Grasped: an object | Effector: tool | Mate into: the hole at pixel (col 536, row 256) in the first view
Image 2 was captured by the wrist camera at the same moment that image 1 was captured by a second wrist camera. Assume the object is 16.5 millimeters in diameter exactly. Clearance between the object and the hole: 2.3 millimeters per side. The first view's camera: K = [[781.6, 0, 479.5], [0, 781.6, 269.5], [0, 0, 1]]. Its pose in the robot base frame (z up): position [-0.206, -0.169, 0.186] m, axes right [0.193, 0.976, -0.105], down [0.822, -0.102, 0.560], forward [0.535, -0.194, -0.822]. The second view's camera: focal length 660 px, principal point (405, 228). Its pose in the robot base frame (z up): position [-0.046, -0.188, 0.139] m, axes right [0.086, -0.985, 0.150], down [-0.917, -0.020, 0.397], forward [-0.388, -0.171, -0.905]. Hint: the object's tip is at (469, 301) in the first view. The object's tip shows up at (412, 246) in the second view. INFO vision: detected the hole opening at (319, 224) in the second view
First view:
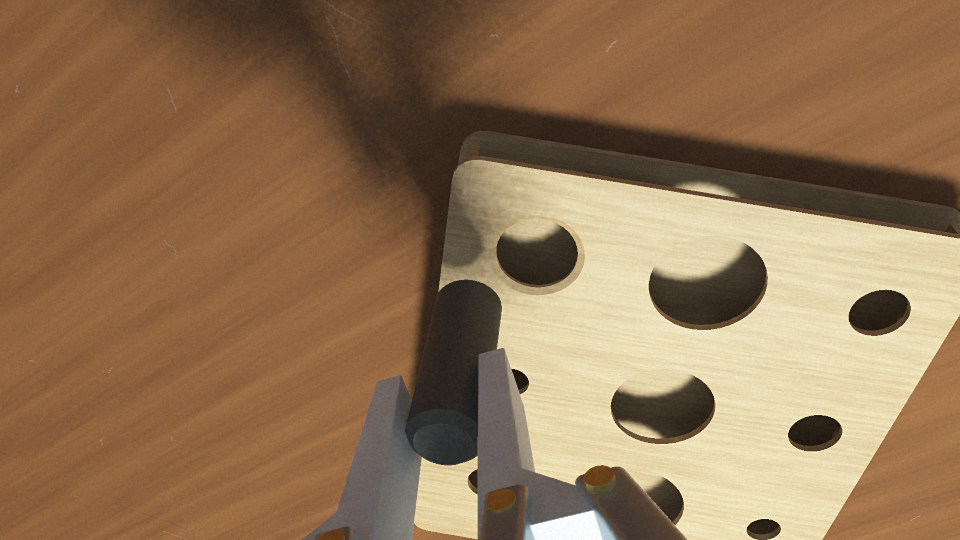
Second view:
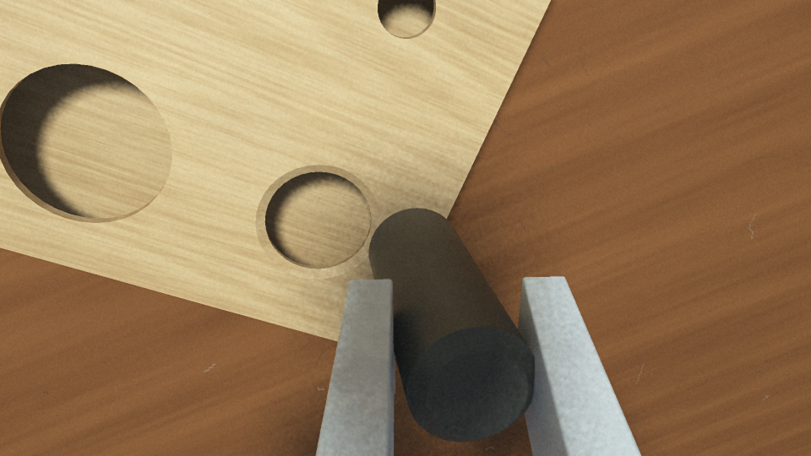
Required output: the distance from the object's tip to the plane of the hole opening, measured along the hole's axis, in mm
14.3 mm
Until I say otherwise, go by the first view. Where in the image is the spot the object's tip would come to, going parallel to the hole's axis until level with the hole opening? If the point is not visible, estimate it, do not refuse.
(475, 269)
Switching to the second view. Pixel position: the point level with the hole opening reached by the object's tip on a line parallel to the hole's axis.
(401, 217)
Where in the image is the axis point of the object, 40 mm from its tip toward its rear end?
(465, 367)
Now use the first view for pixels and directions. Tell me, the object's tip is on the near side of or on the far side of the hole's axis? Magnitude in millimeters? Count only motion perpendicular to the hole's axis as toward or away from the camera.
Far side, 6.6 mm
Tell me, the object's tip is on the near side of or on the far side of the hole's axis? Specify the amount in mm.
Far side, 6.6 mm
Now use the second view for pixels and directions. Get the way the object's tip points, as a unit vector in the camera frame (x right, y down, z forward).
[-0.16, -0.36, 0.92]
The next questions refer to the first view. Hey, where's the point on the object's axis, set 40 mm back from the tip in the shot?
(447, 422)
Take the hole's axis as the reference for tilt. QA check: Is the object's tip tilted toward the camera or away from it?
The tip is tilted 2° toward the camera.
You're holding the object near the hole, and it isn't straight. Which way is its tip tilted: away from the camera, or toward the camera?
toward
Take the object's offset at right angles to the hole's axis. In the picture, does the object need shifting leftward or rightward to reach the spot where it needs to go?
It needs shifting rightward.
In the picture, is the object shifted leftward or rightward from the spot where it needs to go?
It's shifted leftward.
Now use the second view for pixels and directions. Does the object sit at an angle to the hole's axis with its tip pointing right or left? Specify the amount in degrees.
Left, 1°
